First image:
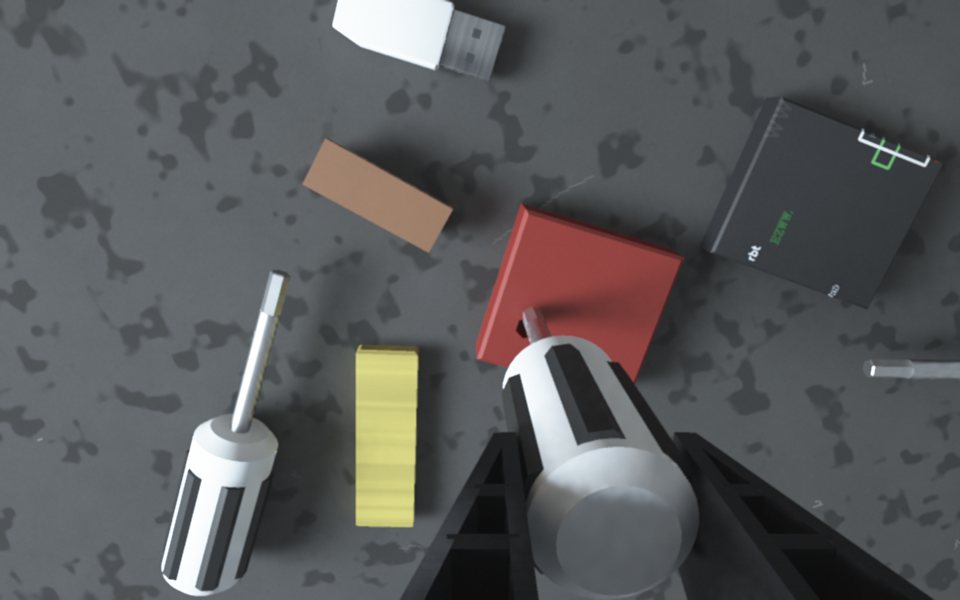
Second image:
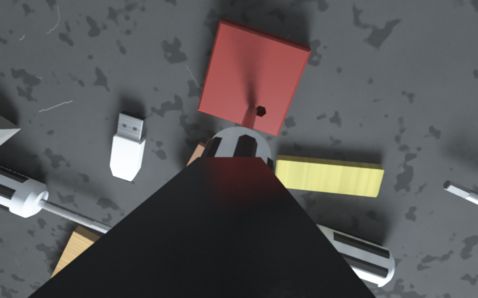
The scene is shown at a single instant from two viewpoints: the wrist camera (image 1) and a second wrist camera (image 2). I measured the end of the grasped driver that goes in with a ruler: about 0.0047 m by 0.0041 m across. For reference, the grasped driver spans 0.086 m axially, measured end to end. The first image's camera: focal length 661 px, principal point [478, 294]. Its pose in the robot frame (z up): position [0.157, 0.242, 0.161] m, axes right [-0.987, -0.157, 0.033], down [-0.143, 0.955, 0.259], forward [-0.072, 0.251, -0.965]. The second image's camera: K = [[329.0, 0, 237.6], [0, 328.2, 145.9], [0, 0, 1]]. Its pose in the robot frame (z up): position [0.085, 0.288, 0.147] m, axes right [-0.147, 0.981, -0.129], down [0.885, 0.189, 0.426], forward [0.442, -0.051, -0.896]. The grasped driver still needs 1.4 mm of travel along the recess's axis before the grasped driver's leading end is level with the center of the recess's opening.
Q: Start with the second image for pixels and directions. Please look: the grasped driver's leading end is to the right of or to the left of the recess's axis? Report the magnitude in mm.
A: Left, 3.7 mm

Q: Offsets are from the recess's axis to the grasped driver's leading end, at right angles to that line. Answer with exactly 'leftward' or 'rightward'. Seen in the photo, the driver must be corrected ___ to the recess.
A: rightward

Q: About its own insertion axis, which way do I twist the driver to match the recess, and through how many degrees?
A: Clockwise, through 17 degrees.

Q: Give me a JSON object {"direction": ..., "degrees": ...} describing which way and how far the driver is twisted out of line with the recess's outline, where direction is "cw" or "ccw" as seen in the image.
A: {"direction": "ccw", "degrees": 17}

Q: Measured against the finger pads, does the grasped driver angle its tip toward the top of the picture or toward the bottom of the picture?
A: Down

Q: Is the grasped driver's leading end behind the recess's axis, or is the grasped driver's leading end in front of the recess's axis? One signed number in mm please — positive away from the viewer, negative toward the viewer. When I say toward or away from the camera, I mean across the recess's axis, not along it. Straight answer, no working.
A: -0.3

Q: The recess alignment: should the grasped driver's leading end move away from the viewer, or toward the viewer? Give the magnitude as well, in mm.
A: Away, 0.3 mm

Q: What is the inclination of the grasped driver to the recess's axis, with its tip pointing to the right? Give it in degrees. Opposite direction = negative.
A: 0
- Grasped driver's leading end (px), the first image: [531, 315]
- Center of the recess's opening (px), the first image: [526, 328]
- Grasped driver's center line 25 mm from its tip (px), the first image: [545, 352]
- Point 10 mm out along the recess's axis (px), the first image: [531, 342]
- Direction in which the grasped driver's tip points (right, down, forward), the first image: [-0.03, -0.26, 0.97]
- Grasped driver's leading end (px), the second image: [251, 109]
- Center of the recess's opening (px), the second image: [260, 111]
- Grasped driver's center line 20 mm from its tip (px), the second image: [247, 127]
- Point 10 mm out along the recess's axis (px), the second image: [258, 119]
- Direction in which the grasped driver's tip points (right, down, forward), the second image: [0.13, -0.43, 0.90]
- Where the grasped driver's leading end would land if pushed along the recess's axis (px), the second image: [252, 108]
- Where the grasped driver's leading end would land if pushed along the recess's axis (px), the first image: [531, 313]

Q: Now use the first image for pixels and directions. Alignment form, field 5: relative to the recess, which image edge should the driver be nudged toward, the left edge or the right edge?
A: Left edge

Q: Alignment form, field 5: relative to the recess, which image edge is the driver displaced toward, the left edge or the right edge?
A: Right edge
